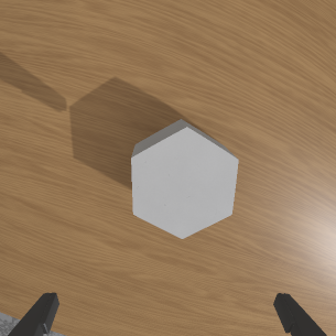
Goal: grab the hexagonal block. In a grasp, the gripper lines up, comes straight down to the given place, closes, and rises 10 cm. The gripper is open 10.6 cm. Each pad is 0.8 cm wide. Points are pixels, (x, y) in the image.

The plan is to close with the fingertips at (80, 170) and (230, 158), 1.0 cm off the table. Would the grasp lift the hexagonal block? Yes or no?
Yes
